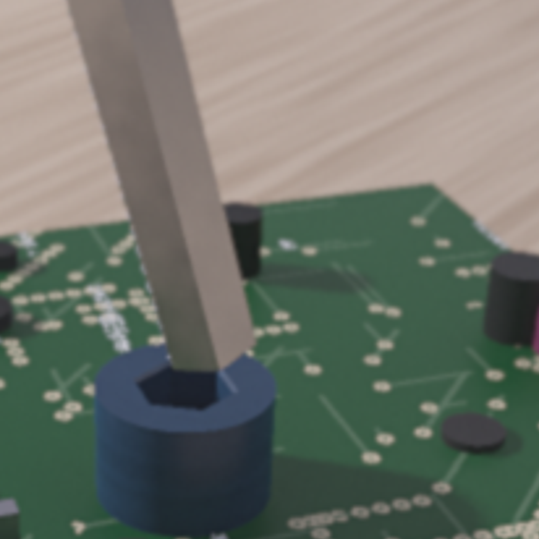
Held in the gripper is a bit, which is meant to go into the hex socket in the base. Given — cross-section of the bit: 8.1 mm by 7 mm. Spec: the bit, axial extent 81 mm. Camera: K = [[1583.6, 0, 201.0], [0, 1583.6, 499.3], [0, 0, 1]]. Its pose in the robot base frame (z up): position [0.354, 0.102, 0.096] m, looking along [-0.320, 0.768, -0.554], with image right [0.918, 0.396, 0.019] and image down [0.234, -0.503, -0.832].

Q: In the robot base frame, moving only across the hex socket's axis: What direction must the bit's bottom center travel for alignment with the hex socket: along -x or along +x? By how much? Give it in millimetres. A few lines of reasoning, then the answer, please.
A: Move right ≈ -2.1 mm, along [0.92, 0.39, 0.00]
Move farther from the camera ≈ 6.2 mm, along [-0.39, 0.92, 0.00]
x: -2.1 × 0.92 + 6.2 × -0.39 = -4.4 mm
Final answer: 4.4 mm -x

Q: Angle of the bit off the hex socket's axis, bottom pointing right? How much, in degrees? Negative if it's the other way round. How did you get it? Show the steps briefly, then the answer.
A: Bottom at (211, 347)
20 mm back along its center line: (153, 131)
If it were straight, that would be at (216, 110)
The difference has a component of 63.2 px left
At about 13.49 px/mm, that's 63.2 / 13.49 = 4.7 mm
Its back end leans asin(4.7 / 20) = 14° that way, so its bottom points right
Final answer: +14

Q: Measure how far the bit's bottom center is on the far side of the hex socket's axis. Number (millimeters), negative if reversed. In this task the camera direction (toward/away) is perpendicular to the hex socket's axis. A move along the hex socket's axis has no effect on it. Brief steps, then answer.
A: Bottom at (211, 347), hex socket at (185, 384)
Gap along the axis ≈ 7.0 mm
Pushed straight in, it lands at (209, 421)
Its miss has a component of 36.2 px closer to the camera
Scale that way ≈ 5.87 px/mm
Offset = 36.2 / 5.87 = 6.2 mm
Final answer: -6.2

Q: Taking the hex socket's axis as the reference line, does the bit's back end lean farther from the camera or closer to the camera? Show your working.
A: If it were straight, the bit would be seen about 62° from end-on
It's seen about 55° from end-on
Its back end leans 62 - 55 = 7° closer to the camera, so its bottom points farther from the camera
Final answer: Closer

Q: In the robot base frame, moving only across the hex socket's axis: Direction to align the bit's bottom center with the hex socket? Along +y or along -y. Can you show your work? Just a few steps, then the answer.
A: Move right ≈ -2.1 mm, along [0.92, 0.39, 0.00]
Move farther from the camera ≈ 6.2 mm, along [-0.39, 0.92, 0.00]
y: -2.1 × 0.39 + 6.2 × 0.92 = 4.9 mm
Final answer: +y

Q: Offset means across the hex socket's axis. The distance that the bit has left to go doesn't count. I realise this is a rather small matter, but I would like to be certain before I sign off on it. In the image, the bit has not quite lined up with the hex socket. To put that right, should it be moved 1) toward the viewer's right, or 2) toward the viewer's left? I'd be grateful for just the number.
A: 2

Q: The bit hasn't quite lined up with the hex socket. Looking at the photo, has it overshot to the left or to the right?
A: It has overshot to the right.

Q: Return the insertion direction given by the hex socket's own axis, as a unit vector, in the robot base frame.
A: [0.00, 0.00, -1.00]

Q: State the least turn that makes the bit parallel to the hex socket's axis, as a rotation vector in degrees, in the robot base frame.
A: [-12, 10, 0]
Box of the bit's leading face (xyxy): [172, 325, 249, 371]
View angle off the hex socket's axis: 60 degrees
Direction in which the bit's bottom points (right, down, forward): [0.22, 0.74, 0.64]
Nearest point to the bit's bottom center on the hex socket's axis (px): (186, 312)
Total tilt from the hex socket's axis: 15 degrees
